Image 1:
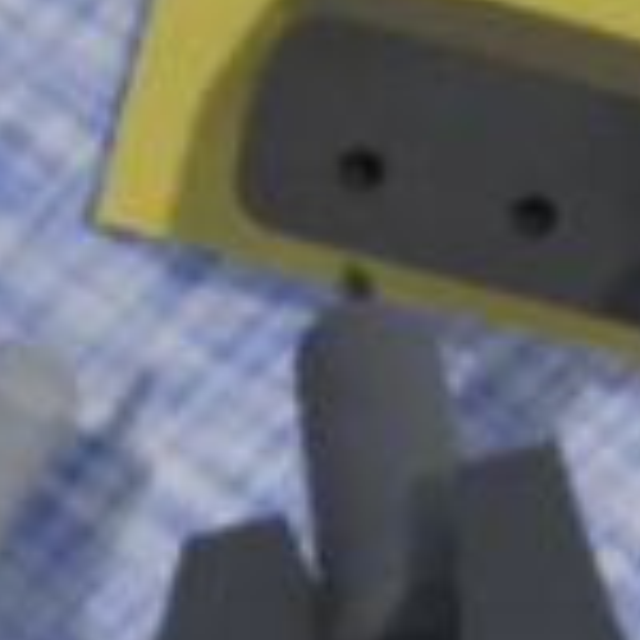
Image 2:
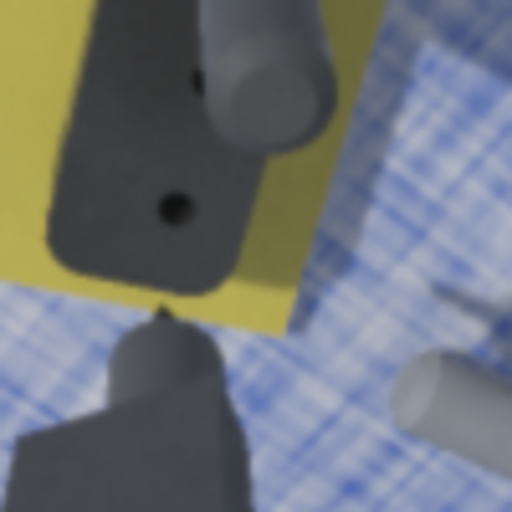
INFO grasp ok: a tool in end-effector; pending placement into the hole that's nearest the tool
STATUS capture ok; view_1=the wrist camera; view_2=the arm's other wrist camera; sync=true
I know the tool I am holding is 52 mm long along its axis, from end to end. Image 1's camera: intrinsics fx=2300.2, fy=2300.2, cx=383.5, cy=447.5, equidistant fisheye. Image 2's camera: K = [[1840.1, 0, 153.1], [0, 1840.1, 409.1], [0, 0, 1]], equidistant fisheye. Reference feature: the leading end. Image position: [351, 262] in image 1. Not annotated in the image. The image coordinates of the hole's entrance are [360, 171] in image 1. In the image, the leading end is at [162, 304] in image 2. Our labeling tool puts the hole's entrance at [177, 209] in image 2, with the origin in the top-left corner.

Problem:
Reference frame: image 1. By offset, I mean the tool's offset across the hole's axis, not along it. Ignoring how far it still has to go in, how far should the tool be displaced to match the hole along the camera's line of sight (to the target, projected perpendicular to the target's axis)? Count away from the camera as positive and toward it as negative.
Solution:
+2 mm

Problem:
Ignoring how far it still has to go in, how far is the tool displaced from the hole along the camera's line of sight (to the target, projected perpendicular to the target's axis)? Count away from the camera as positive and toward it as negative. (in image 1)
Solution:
-2 mm

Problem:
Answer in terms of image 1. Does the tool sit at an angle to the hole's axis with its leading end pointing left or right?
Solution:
left

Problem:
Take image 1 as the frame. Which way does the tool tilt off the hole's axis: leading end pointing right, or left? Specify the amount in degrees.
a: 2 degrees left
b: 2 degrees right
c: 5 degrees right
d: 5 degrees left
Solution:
d
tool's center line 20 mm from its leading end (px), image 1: [373, 397]
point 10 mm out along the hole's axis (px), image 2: [178, 251]
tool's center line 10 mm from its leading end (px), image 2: [165, 347]
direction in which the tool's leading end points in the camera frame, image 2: [-0.02, -0.46, 0.89]
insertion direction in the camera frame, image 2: [0.00, -0.54, 0.84]
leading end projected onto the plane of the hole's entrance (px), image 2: [162, 215]
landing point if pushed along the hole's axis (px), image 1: [353, 153]
